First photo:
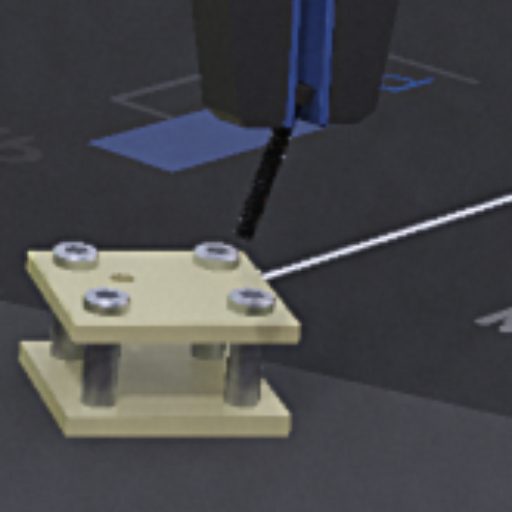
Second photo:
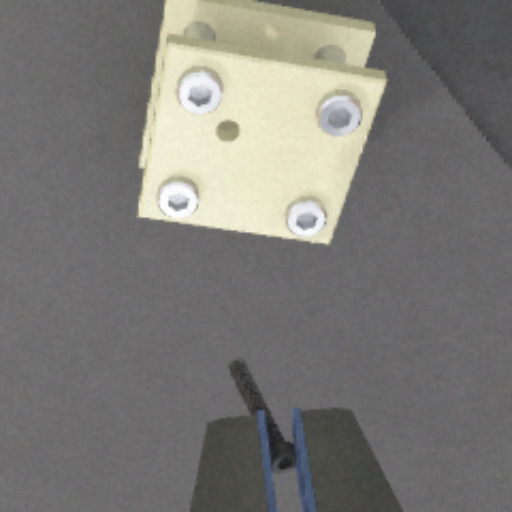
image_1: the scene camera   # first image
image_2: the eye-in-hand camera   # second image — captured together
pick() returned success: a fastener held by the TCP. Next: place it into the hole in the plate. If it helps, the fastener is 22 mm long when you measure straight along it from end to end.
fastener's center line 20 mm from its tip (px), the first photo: (295, 95)
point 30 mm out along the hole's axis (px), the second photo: (235, 264)
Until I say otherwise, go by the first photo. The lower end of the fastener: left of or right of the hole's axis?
right
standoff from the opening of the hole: 16.8 mm
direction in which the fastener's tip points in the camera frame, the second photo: [-0.31, -0.74, 0.60]
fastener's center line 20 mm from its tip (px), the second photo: (281, 455)
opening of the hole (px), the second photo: (227, 131)
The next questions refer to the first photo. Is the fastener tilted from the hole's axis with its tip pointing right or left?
left
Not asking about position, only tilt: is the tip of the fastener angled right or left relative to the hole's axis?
left
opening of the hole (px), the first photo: (122, 278)
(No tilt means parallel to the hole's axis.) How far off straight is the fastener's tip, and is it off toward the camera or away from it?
9°, toward the camera
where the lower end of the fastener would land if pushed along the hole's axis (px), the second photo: (233, 295)
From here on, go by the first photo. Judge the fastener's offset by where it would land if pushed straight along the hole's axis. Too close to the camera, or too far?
Too close.
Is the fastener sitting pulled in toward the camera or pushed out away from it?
Pulled in toward the camera, 27.1 mm.
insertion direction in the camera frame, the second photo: [-0.02, -0.79, 0.62]
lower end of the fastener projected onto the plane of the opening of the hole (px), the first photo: (231, 356)
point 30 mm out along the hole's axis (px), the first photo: (141, 71)
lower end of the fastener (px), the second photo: (236, 365)
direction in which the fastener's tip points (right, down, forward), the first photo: [-0.33, 0.93, 0.16]
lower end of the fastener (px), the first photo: (242, 237)
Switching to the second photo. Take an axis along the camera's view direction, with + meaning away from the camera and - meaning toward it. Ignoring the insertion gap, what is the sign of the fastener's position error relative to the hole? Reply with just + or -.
+
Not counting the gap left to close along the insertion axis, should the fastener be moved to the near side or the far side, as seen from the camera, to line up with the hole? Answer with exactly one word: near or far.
near
